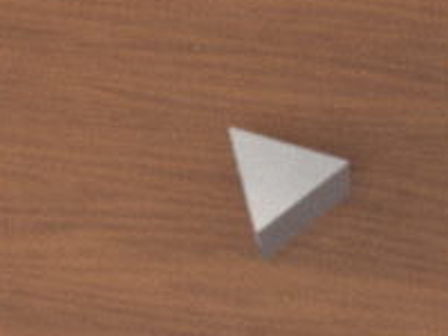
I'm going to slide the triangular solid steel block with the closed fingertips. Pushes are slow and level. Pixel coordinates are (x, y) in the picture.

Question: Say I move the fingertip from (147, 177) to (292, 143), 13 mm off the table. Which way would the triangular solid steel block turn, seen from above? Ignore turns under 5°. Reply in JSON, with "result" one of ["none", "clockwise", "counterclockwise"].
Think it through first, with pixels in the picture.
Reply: In the picture, it goes mostly right.
The center of mass is at (280, 188).
The push's line passes above the center of mass.
Pushing right, above the center of mass, turns it clockwise.
Answer: {"result": "clockwise"}
